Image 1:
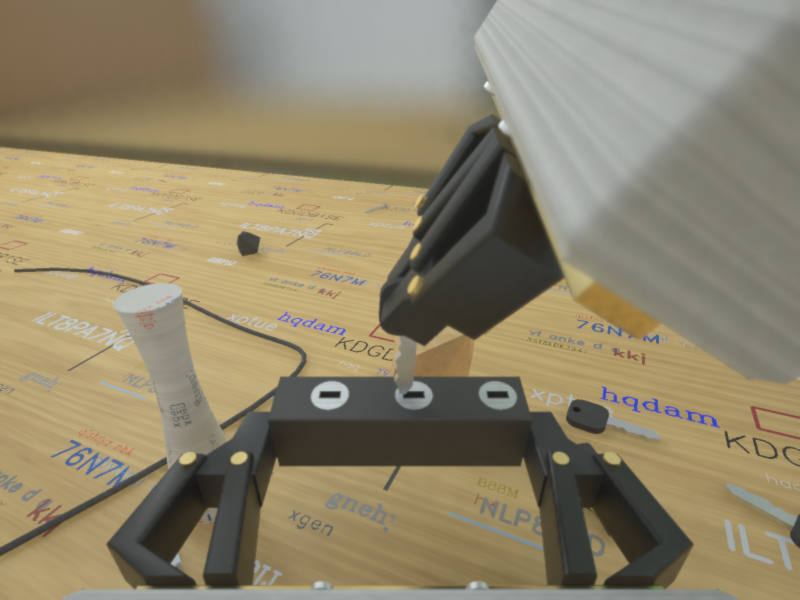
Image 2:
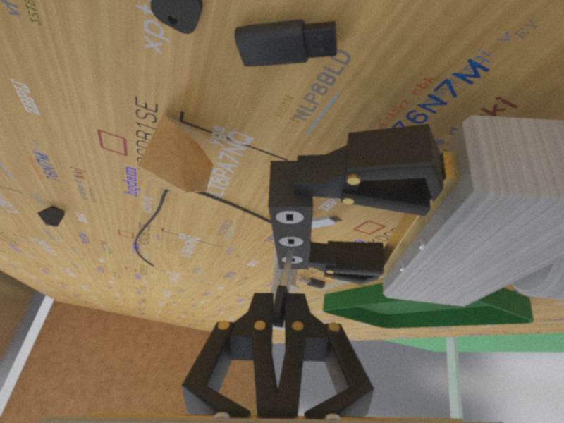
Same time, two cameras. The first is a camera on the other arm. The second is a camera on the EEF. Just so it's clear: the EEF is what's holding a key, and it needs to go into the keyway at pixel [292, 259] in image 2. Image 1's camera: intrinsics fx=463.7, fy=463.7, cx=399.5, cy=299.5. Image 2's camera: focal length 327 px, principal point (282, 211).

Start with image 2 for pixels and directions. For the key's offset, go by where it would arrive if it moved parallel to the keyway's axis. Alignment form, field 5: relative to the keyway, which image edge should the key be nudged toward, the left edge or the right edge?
Right edge

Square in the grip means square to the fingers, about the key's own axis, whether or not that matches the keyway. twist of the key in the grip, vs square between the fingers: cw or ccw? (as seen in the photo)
ccw

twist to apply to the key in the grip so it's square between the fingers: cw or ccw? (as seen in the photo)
cw

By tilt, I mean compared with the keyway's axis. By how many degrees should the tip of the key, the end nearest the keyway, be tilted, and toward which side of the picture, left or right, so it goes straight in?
9° to the left

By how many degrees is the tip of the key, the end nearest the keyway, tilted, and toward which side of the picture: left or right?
9° to the right

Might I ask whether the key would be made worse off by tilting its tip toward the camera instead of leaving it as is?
No

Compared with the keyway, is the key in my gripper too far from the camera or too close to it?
It's too close to the camera.

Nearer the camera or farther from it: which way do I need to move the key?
Farther from it.
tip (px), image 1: (401, 391)
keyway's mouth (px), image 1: (329, 395)
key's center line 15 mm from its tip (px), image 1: (405, 353)
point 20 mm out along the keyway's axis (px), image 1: (324, 350)
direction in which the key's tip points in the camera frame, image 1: [-0.07, 0.89, 0.46]
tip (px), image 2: (291, 247)
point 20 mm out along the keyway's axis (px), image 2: (291, 292)
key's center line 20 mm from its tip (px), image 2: (284, 283)
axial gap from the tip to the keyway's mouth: 0.2 cm
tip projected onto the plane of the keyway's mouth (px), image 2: (291, 244)
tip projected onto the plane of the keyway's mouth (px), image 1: (401, 395)

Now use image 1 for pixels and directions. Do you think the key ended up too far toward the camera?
Yes

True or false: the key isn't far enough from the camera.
True
